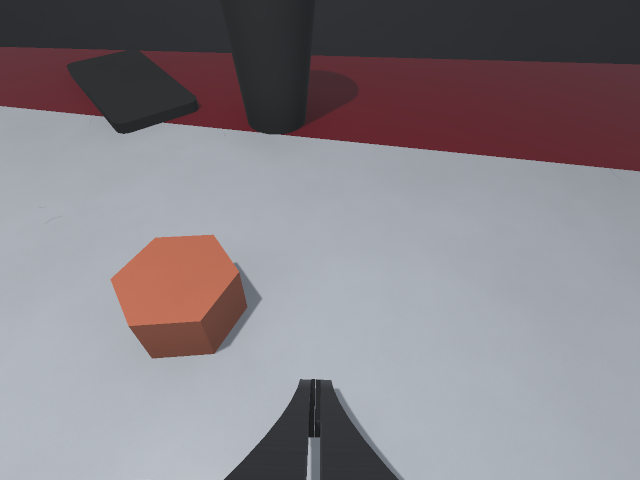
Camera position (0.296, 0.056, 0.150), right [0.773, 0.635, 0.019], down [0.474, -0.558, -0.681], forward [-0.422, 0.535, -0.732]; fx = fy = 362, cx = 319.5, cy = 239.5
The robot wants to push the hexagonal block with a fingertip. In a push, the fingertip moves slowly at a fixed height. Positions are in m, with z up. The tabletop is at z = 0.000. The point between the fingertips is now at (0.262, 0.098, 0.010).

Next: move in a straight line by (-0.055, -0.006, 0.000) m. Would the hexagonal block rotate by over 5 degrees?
No

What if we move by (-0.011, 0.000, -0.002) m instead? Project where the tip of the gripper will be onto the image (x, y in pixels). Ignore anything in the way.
(294, 369)
